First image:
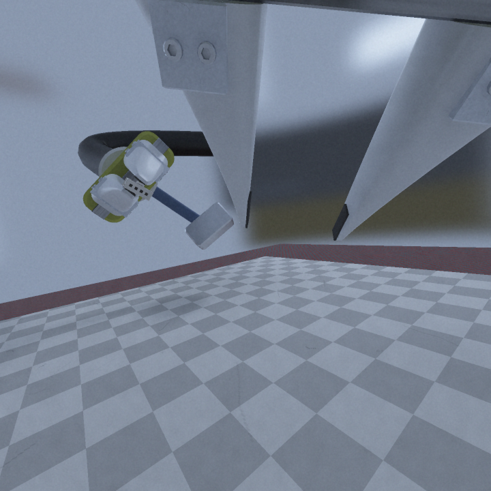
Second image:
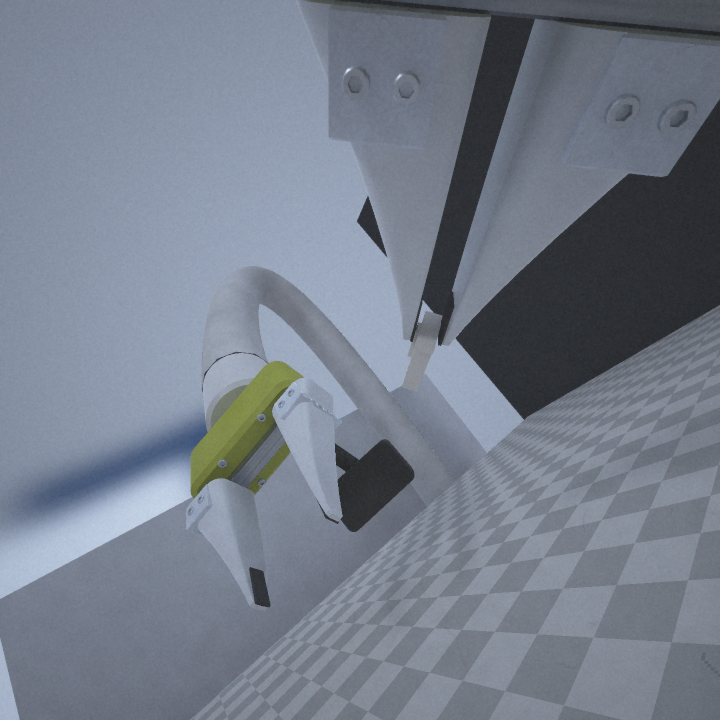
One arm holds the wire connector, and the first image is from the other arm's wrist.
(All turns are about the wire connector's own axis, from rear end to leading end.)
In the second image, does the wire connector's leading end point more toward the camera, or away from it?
Away
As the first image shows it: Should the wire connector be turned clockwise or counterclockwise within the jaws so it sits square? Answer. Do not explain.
Clockwise
